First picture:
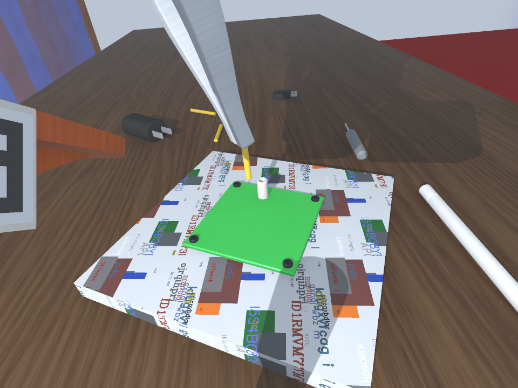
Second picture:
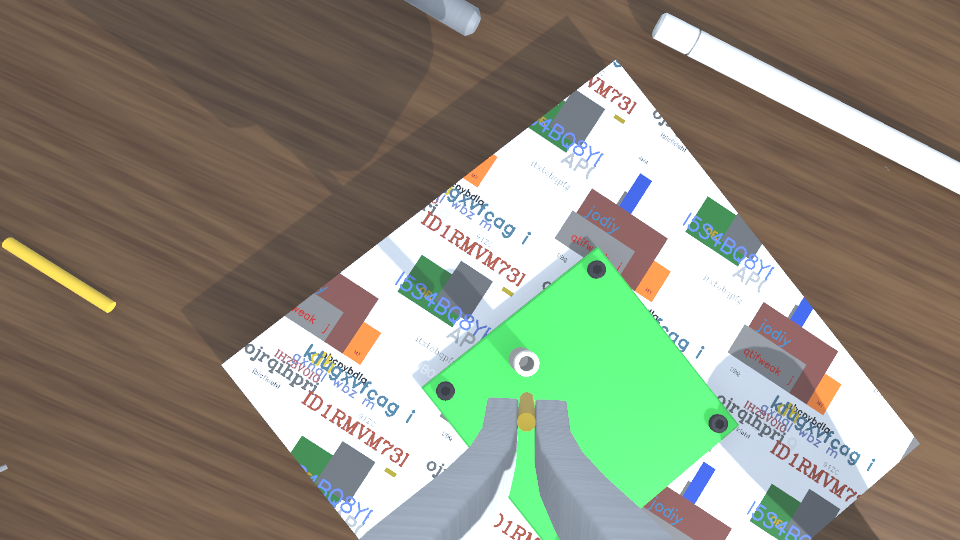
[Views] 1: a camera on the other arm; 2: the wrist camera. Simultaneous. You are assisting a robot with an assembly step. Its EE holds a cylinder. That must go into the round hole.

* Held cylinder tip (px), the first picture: (248, 178)
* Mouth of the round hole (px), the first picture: (262, 179)
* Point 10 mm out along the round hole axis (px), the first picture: (261, 168)
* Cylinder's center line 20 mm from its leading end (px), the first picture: (245, 151)
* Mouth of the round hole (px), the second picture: (526, 363)
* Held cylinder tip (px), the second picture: (526, 399)
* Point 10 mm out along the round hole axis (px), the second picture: (531, 366)
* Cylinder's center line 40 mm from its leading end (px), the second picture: (526, 422)
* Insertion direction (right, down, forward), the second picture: [-0.06, 0.04, 1.00]
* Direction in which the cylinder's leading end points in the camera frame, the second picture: [0.08, 0.07, 0.99]
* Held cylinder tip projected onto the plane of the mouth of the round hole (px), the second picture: (524, 396)
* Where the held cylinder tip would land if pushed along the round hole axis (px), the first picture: (249, 183)

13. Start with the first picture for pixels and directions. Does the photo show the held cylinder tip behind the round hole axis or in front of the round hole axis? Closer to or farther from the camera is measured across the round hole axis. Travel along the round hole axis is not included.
In front

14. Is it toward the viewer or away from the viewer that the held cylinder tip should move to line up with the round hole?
Away

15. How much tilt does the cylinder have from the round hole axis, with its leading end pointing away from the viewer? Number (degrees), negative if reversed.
-8

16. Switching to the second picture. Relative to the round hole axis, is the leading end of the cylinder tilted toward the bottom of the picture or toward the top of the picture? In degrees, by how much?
Down, 1 degree

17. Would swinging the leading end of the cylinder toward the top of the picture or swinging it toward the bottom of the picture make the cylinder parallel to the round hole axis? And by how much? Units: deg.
Up, 1 degree
